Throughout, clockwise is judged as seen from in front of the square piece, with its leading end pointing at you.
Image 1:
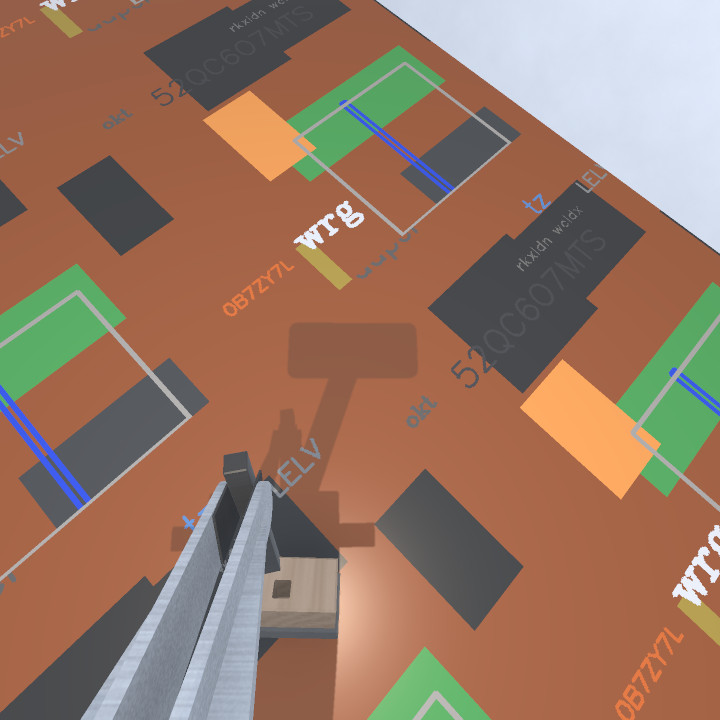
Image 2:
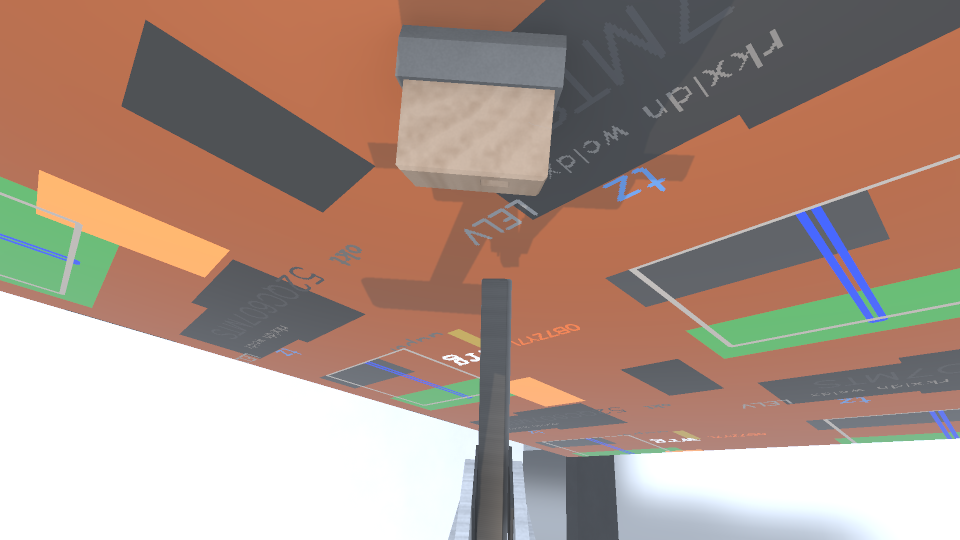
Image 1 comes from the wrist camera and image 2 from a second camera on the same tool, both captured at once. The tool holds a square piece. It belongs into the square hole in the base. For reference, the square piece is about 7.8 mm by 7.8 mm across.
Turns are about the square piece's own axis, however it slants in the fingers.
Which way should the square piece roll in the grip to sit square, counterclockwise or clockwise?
Counterclockwise

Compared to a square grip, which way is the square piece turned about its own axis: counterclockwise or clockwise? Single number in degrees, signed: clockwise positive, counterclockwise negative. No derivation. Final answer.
+12
